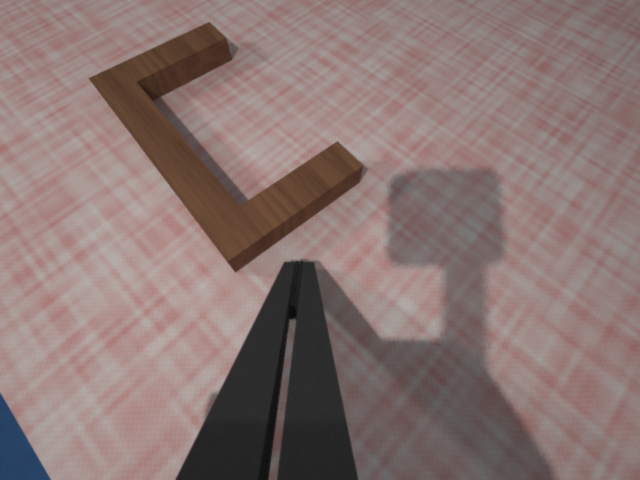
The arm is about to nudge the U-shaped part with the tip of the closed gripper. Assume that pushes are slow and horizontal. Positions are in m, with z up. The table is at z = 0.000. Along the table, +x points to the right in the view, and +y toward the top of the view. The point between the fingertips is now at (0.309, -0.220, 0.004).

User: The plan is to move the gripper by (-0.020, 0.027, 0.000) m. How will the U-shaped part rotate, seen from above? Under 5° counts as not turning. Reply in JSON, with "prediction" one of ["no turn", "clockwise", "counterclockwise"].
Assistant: {"prediction": "no turn"}

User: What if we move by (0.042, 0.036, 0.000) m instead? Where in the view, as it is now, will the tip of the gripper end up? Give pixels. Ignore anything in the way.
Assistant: (378, 204)

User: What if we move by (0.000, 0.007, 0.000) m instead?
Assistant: (299, 254)

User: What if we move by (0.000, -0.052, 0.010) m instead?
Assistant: (294, 382)

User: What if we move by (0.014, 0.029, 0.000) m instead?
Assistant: (327, 216)

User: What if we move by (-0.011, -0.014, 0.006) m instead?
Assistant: (274, 292)

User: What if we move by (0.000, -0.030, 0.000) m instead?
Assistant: (297, 329)
